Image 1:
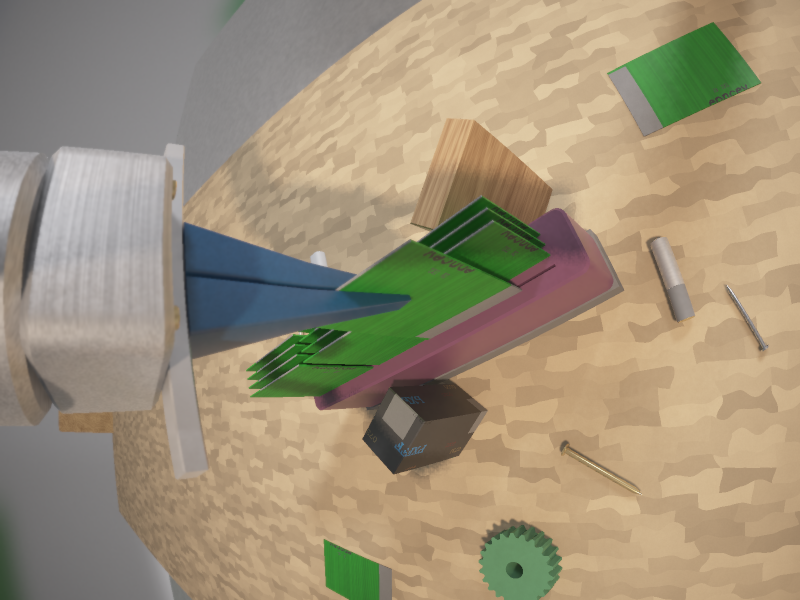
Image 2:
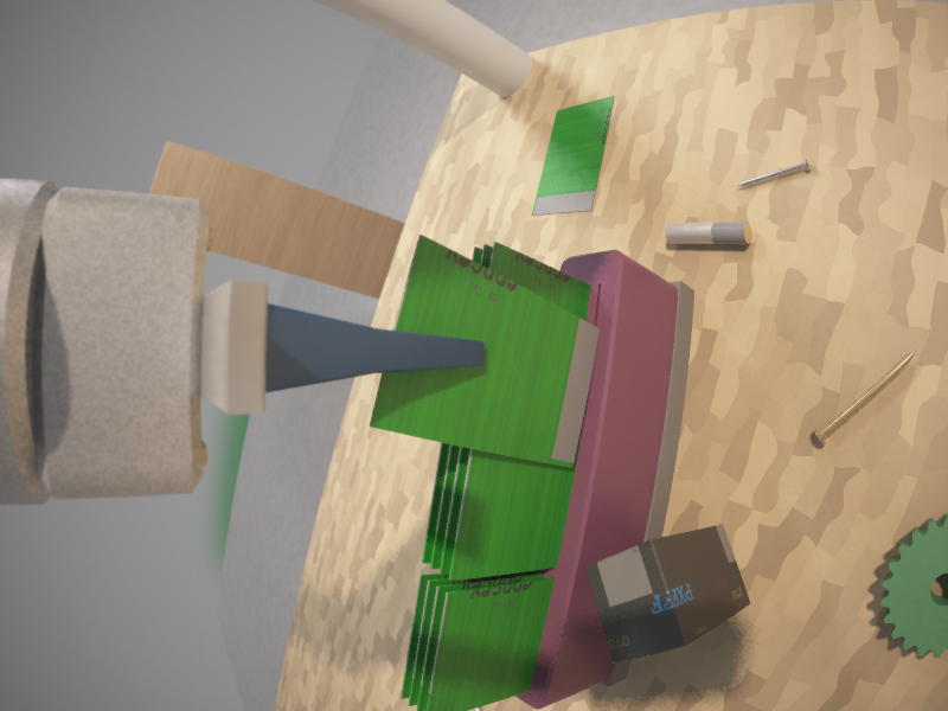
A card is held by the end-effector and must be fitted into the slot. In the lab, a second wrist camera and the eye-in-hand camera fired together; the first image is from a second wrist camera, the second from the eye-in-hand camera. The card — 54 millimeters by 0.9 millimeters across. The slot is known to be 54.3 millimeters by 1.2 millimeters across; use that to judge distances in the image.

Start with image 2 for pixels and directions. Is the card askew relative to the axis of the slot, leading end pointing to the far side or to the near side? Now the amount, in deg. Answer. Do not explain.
1 degree to the far side
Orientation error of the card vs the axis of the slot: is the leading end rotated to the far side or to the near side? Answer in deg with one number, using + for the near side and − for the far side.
-1
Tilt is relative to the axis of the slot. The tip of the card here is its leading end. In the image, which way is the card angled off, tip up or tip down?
Tip down
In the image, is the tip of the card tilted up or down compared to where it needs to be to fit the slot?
down
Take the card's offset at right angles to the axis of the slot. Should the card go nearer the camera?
No
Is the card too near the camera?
Yes
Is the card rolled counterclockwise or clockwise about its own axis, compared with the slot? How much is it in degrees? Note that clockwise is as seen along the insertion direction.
0 degrees
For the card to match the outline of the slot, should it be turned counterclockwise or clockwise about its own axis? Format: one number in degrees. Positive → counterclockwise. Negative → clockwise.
0
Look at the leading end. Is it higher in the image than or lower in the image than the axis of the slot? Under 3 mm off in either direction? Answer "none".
Lower
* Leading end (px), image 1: [472, 316]
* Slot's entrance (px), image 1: [505, 294]
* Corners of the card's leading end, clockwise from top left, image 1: [429, 337], [519, 290], [519, 292], [430, 338]
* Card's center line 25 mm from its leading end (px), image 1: [445, 309]
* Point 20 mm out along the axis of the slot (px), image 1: [483, 287]
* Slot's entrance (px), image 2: [591, 350]
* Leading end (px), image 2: [586, 397]
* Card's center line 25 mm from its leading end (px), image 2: [544, 381]
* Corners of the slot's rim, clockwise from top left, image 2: [598, 286], [600, 286], [583, 417], [581, 417]
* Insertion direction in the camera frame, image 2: [0.77, 0.20, 0.61]
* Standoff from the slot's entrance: 2 mm
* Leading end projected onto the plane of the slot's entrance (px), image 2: [590, 398]
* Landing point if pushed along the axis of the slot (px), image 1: [475, 316]
